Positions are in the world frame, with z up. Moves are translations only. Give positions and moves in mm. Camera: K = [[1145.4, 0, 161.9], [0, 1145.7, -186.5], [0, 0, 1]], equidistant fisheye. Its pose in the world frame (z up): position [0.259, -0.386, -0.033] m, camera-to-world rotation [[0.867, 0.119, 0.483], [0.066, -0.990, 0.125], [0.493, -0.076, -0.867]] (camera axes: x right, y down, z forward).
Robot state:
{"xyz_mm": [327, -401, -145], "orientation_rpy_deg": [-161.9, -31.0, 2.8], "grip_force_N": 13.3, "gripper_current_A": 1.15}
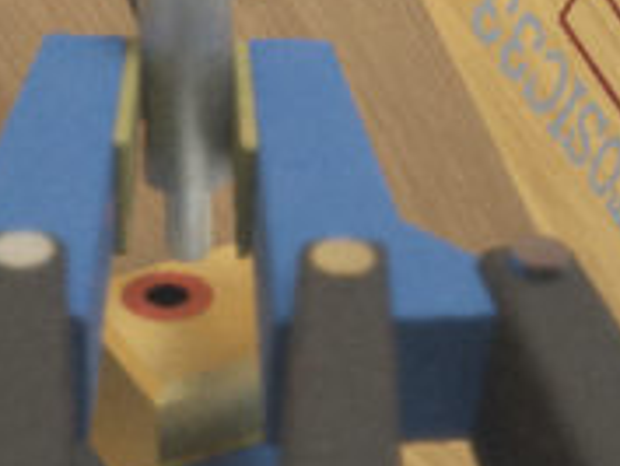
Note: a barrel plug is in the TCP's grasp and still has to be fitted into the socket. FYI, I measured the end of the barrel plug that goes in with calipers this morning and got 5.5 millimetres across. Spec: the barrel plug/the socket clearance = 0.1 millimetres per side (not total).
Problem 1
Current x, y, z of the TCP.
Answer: [327, -401, -145]

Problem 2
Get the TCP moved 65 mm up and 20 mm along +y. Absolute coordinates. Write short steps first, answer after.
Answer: Now at [327, -401, -145]
Move by [0, 20, 65]
x: 327 + 0 = 327
y: -401 + 20 = -381
z: -145 + 65 = -80
Final answer: [327, -381, -80]
